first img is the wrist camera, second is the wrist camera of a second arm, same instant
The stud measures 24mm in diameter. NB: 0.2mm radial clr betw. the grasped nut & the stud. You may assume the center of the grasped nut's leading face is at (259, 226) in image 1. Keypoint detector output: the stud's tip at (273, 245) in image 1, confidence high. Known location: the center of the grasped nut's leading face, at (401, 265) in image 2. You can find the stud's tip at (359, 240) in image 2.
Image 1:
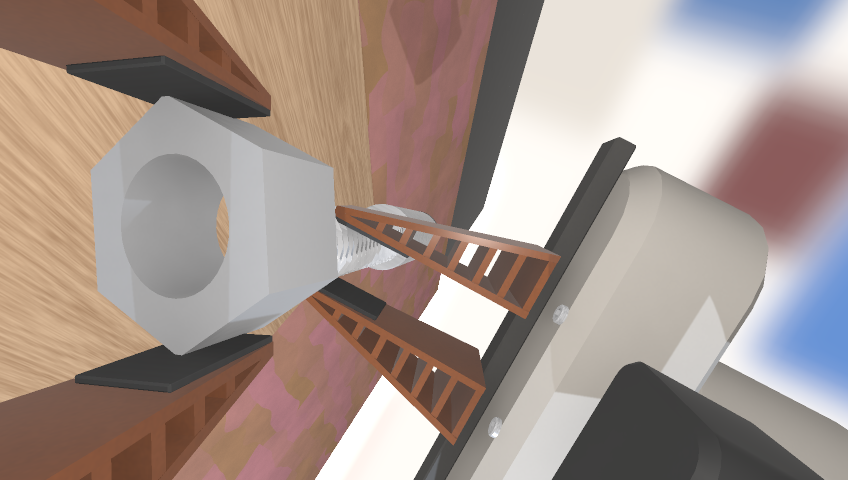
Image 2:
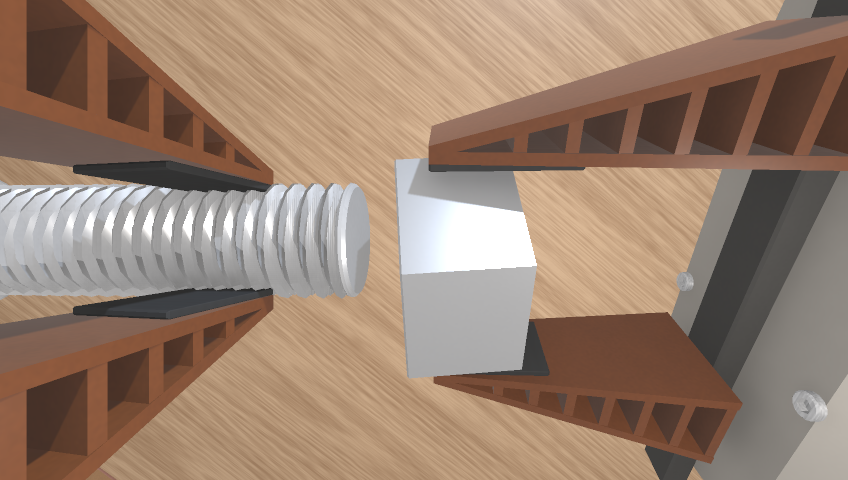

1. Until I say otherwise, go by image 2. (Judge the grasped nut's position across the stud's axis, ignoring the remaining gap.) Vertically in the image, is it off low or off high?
Low
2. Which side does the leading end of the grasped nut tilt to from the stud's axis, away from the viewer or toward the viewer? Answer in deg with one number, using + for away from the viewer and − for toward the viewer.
-6
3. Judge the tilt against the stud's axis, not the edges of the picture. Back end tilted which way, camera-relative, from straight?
Away from the camera.
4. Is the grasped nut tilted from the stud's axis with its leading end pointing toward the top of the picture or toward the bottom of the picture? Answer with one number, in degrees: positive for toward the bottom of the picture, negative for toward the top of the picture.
4
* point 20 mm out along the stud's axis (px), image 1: (213, 250)
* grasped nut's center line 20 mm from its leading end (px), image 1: (174, 226)
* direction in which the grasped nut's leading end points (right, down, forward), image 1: [0.31, -0.03, 0.95]
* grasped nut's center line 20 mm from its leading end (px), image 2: (497, 259)
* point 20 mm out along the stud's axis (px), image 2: (457, 240)
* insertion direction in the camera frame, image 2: [-1.00, 0.00, 0.06]
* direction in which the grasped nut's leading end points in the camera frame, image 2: [-1.00, 0.06, -0.05]
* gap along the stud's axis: 9 mm
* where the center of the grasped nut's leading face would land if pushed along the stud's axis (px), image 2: (359, 264)
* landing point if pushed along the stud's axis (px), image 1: (281, 226)
